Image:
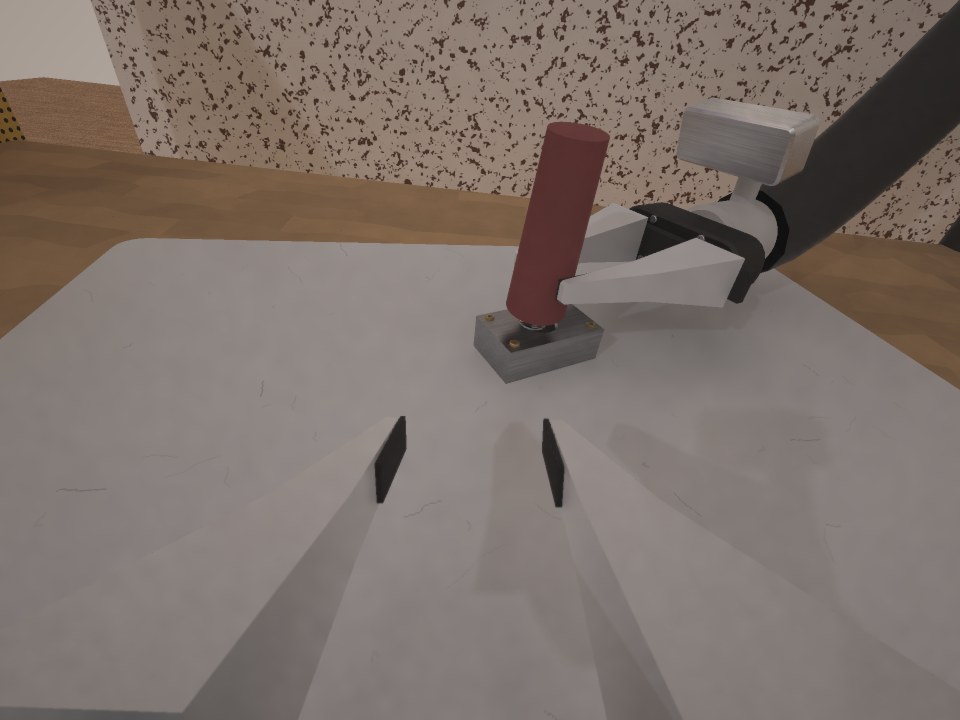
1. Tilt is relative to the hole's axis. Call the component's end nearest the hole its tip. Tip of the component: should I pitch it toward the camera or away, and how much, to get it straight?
Toward, 4.7°

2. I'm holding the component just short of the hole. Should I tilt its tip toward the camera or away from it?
Toward the camera.

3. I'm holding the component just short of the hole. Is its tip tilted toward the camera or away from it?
Away from the camera.

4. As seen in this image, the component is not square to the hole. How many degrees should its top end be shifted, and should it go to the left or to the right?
2.4 degrees, to the left

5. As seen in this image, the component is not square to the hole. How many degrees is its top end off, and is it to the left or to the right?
2.4 degrees, to the right

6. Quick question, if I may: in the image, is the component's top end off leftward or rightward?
It is off 2.4° rightward.

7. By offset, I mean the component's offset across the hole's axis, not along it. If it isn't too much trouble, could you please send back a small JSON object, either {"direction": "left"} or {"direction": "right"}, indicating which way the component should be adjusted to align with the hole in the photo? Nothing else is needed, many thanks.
{"direction": "right"}

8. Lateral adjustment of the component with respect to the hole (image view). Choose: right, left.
Right

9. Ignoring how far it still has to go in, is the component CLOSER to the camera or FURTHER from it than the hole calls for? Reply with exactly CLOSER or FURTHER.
CLOSER

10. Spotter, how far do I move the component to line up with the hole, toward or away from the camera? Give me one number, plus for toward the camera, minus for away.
-3.6 mm
